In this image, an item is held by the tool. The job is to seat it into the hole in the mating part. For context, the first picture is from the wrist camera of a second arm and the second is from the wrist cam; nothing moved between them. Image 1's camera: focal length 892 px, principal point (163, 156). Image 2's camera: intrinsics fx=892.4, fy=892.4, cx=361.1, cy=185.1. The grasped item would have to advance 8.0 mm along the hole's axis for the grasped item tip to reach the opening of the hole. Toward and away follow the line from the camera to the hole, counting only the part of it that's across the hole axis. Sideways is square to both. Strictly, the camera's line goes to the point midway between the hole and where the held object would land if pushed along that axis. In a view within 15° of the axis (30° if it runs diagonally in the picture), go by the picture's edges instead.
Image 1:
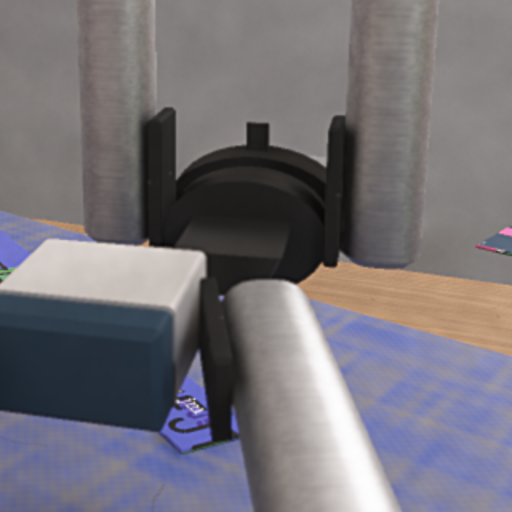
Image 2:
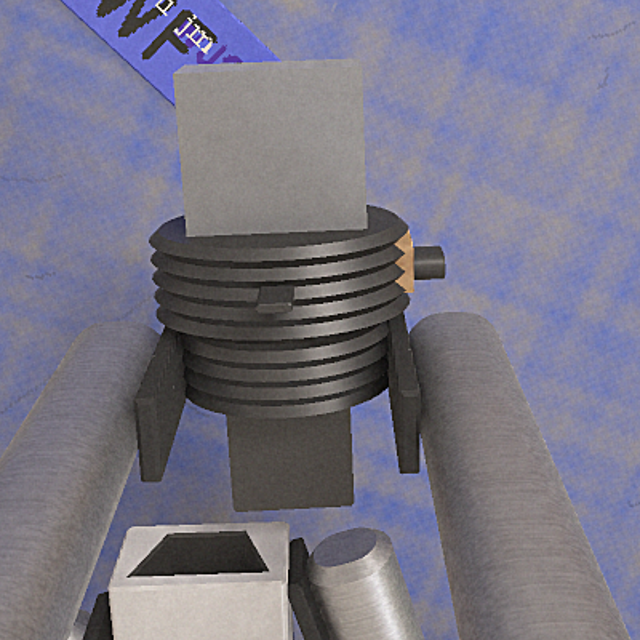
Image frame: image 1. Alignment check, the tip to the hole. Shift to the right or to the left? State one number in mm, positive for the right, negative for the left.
-11.1

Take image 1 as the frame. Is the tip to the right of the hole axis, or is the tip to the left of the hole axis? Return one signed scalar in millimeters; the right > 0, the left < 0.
11.1

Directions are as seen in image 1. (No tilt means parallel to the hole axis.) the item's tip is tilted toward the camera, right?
yes

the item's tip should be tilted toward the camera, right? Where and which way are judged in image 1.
no

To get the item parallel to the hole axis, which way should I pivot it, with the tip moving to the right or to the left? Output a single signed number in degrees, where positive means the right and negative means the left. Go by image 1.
0

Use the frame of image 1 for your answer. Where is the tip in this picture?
(226, 275)

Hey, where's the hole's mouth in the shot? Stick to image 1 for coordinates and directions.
(124, 287)

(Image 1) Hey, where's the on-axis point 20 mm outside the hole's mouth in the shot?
(161, 235)

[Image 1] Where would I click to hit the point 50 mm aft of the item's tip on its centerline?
(268, 181)

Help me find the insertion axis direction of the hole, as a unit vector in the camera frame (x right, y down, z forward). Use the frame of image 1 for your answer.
[-0.25, 0.26, -0.93]

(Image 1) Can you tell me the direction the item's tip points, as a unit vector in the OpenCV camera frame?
[-0.23, 0.24, -0.94]

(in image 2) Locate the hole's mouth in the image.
(202, 552)

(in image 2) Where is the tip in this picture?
(295, 495)

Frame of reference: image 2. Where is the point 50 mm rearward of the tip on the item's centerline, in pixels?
(272, 117)

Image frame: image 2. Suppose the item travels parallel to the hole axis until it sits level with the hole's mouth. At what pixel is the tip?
(297, 547)

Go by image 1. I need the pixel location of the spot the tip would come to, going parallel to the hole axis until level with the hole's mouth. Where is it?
(215, 299)
